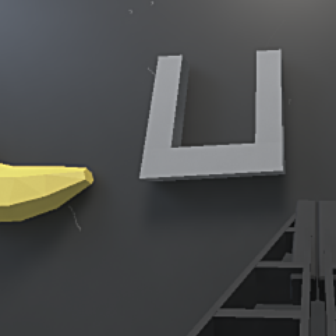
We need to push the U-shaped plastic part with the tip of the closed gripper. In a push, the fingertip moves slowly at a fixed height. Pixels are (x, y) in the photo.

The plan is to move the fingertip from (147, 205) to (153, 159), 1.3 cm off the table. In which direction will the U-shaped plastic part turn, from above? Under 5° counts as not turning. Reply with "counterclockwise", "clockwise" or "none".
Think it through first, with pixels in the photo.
In the photo, it goes mostly up.
The center of mass is at (218, 124).
The push's line passes left of the center of mass.
Pushing up, left of the center of mass, turns it clockwise.
Answer: clockwise
